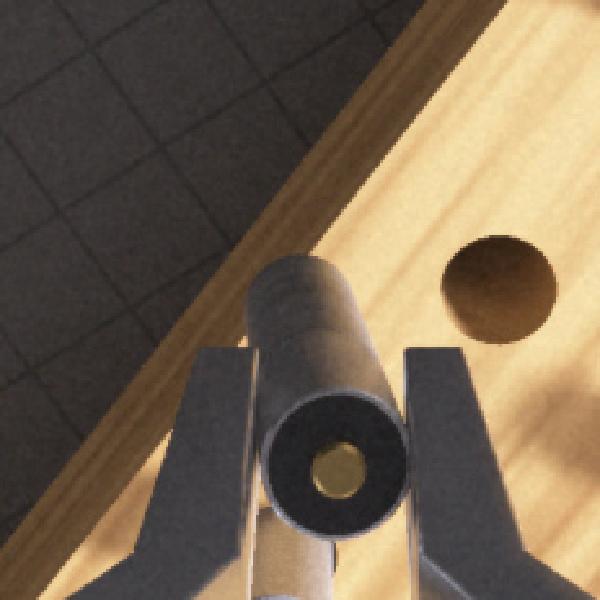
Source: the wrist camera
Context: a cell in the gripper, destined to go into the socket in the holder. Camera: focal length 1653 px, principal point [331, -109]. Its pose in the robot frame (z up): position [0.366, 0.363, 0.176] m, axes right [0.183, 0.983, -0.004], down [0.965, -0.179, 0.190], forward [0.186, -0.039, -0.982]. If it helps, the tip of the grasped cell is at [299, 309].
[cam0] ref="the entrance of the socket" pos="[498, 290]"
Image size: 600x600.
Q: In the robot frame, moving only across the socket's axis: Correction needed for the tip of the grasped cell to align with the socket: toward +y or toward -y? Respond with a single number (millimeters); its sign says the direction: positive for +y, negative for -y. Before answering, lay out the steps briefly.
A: Move to the right ≈ 19.2 mm, along [0.09, 1.00, 0.00]
Move away from the viewer ≈ 3.0 mm, along [1.00, -0.09, 0.00]
y: 19.2 × 1.0 + 3.0 × -0.09 = 18.9 mm
Final answer: +18.9

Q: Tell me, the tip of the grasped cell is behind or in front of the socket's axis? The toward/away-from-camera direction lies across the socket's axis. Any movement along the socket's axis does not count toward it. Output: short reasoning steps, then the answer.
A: Tip at [299, 309], socket at [498, 290]
Gap along the axis ≈ 7.0 mm
Pushed straight in, it lands at [301, 277]
Its miss has a component of 28.7 px toward the viewer
Scale that way ≈ 9.54 px/mm
Offset = 28.7 / 9.54 = 3.0 mm
Final answer: in front

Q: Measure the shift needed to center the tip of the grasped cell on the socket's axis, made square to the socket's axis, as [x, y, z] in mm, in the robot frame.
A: [4.8, 18.8, 0.0]

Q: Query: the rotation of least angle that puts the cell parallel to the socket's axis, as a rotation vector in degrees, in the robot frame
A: [7, 11, 0]

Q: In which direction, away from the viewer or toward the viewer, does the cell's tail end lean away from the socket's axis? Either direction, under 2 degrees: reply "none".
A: toward

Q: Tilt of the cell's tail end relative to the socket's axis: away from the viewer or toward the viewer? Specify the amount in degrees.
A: 11 degrees toward

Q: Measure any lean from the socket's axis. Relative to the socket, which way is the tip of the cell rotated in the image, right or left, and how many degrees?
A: Left, 6 degrees
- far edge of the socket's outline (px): [502, 344]
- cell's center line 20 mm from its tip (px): [313, 367]
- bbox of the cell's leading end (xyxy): [246, 255, 353, 362]
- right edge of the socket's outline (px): [557, 285]
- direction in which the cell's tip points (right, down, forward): [-0.08, 0.01, 1.00]
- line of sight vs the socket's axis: 25 degrees
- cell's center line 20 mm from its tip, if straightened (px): [294, 415]
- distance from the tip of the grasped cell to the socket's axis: 19.4 mm
